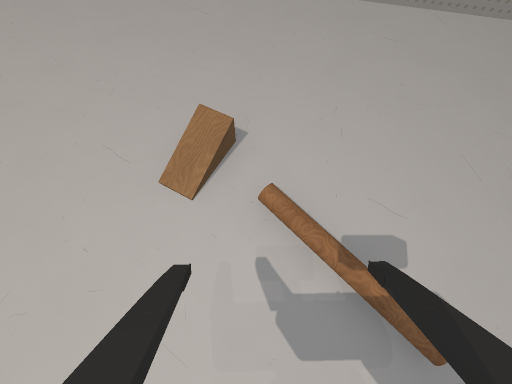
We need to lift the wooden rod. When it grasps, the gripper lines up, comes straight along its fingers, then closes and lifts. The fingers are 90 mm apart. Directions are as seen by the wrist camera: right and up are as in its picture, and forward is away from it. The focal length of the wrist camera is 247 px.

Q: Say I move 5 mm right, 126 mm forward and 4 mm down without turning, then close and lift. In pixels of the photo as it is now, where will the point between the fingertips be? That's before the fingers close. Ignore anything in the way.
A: [272, 233]

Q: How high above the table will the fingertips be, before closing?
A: -8 mm

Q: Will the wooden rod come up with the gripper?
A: No.

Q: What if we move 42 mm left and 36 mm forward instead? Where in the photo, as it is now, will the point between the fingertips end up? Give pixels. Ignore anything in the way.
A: [210, 250]

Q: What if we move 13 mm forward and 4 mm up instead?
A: [277, 252]

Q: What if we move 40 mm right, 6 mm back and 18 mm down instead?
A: [363, 308]

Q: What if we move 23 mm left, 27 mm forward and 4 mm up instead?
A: [237, 246]
